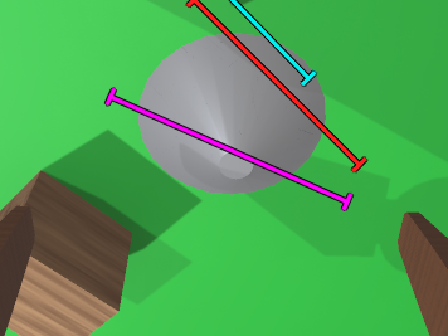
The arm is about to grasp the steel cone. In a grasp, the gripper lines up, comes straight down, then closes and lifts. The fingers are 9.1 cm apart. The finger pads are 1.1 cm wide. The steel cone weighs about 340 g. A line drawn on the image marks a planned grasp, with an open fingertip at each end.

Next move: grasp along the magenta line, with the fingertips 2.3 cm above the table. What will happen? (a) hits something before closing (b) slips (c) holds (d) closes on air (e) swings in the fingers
b
